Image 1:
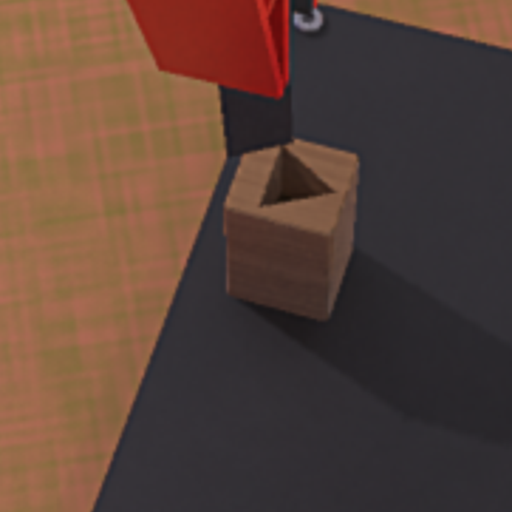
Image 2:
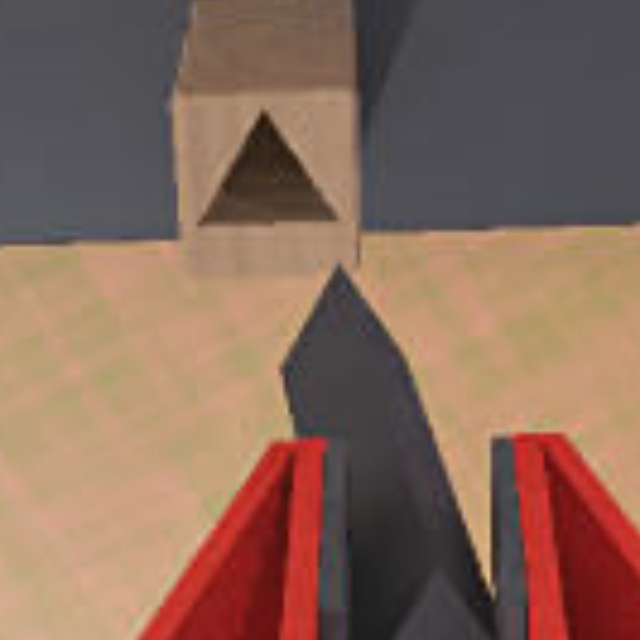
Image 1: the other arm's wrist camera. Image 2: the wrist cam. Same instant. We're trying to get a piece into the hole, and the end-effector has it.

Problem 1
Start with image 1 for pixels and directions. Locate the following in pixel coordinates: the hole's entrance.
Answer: (292, 180)
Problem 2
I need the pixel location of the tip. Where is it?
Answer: (255, 133)
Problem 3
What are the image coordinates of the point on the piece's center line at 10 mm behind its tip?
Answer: (253, 102)
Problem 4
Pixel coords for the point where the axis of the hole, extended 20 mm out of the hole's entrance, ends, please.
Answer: (294, 108)
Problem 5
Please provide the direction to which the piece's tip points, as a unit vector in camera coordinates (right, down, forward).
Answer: [0.09, 0.35, 0.93]
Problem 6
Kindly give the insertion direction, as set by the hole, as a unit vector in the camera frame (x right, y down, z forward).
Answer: [0.05, 0.47, 0.88]
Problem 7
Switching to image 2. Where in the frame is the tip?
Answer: (341, 329)
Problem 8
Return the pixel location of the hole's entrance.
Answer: (267, 185)
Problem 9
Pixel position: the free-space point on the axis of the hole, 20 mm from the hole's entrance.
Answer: (258, 282)
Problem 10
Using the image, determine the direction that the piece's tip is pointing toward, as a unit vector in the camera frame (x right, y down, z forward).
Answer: [-0.16, -0.33, 0.93]
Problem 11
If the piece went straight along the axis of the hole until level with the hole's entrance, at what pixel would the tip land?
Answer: (341, 225)
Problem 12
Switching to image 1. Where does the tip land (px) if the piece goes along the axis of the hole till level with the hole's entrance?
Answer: (255, 207)
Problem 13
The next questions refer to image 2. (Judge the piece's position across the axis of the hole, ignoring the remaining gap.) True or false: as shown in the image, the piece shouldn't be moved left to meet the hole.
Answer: False
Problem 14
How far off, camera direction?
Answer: 4 mm too far from the camera.
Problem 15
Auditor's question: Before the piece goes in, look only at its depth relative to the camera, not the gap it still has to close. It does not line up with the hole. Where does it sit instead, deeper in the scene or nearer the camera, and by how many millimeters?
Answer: Deeper in the scene, 4 mm
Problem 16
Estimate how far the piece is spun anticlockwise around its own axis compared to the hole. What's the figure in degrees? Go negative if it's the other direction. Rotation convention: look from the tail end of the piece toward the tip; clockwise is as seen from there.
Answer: 0
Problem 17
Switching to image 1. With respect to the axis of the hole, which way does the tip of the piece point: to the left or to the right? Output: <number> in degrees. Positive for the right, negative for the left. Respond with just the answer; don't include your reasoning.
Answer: 2
